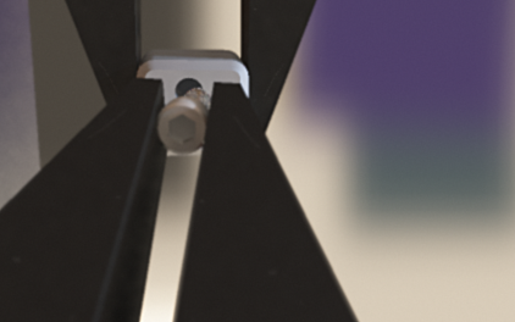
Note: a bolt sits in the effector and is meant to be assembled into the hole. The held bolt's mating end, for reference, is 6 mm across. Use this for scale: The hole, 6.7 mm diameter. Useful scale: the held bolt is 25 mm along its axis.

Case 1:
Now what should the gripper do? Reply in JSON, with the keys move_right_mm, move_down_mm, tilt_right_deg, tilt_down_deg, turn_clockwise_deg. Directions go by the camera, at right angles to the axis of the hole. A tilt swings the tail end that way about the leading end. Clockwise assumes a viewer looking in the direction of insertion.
{"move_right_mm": -1.5, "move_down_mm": 3.0, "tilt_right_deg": 7, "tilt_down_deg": 2, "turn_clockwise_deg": 0}
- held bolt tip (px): (197, 101)
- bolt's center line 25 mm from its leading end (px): (182, 128)
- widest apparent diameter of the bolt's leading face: 28 px
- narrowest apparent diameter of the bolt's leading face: 27 px
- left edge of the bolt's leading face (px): (183, 101)
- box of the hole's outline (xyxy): [175, 77, 202, 105]
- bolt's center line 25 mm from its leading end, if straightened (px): (201, 132)
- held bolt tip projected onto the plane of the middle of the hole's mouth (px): (194, 79)
